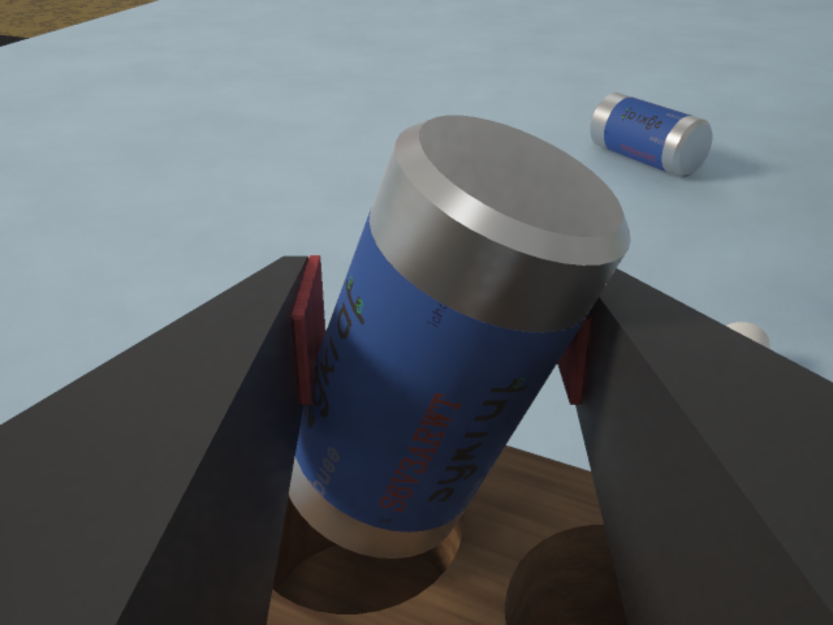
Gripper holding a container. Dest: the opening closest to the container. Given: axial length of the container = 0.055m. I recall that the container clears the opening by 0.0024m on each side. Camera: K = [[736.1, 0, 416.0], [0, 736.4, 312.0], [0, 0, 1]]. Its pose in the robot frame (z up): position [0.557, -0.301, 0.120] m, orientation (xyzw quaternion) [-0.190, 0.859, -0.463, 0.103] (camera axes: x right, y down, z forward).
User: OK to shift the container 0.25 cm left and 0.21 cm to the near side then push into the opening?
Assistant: Not yet. Tilt the container's upper end 19 degrees left and 6 degrees to the far side, pivoting on its bottom. Then make that move, and push it straight in.
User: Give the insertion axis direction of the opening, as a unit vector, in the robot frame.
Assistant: [0.00, 0.00, -1.00]
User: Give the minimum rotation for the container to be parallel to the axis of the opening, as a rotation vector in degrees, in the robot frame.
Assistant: [-5, 19, 0]
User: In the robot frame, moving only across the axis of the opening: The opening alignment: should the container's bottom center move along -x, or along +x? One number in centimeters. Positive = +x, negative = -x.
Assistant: 0.11
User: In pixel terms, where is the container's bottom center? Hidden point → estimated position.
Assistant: [370, 483]
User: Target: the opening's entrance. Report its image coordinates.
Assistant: [355, 518]
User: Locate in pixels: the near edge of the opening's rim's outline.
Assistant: [359, 613]
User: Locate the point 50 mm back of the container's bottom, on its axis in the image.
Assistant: [502, 211]
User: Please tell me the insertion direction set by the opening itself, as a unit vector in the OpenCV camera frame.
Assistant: [0.00, 0.84, 0.55]
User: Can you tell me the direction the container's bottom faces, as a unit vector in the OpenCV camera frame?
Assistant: [-0.34, 0.75, 0.57]
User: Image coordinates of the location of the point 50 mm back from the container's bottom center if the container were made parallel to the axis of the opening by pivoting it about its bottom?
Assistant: [355, 175]
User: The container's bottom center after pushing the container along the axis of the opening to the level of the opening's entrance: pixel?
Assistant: [371, 507]
